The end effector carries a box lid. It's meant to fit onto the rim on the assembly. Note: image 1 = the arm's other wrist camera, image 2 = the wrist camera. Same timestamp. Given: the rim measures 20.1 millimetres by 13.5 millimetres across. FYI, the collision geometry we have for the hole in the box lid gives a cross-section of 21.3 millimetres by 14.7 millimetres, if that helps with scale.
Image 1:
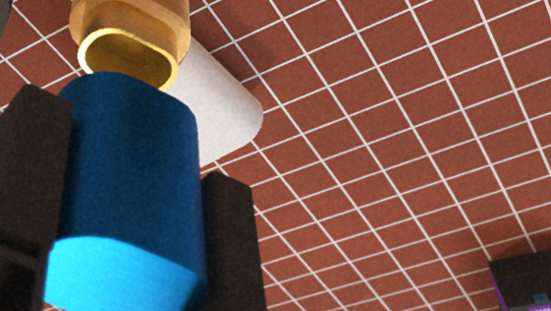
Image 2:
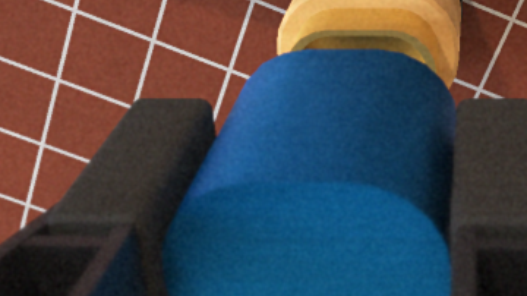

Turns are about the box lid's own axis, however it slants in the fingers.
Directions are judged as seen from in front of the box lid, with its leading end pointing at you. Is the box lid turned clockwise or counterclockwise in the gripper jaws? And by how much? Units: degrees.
0°
